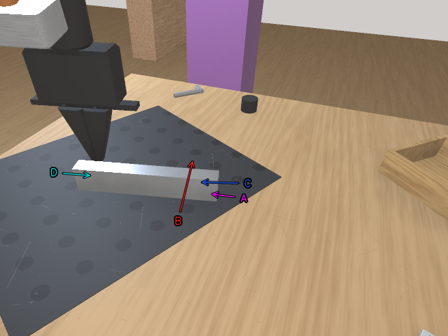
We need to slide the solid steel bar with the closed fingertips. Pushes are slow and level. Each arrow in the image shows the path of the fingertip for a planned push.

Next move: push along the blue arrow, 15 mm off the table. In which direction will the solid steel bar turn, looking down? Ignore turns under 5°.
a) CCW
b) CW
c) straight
c
